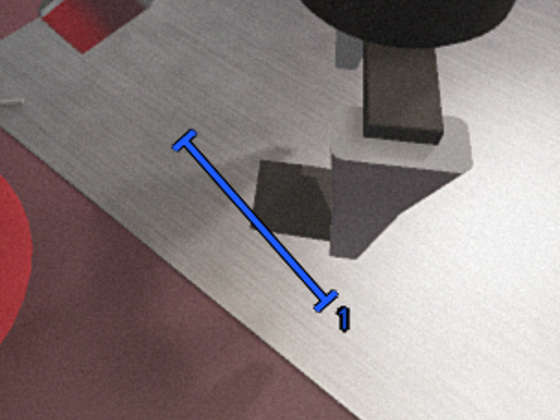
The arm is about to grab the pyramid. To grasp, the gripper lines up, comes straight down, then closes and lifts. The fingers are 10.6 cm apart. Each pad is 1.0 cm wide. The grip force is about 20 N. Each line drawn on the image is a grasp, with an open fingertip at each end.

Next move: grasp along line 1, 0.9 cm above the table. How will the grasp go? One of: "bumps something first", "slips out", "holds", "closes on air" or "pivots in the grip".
closes on air
